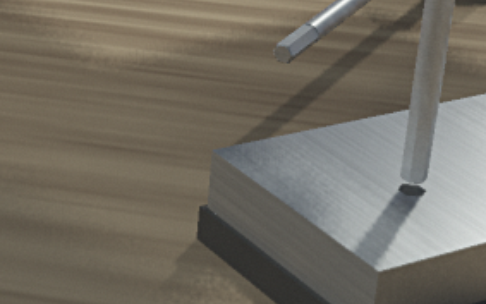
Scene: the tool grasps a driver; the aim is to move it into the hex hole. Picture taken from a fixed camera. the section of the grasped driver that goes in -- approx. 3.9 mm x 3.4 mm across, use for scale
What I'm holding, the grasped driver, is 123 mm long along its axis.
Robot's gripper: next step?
It's lined up and straight, so guide it straight in.
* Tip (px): (413, 178)
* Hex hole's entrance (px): (412, 190)
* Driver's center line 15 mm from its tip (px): (427, 80)
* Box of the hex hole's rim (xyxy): [397, 183, 426, 196]
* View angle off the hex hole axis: 64 deg
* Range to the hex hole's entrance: 22.1 cm
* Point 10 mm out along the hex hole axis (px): (421, 125)
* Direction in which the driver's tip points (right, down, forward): [-0.09, 0.90, 0.43]
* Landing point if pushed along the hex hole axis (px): (411, 189)
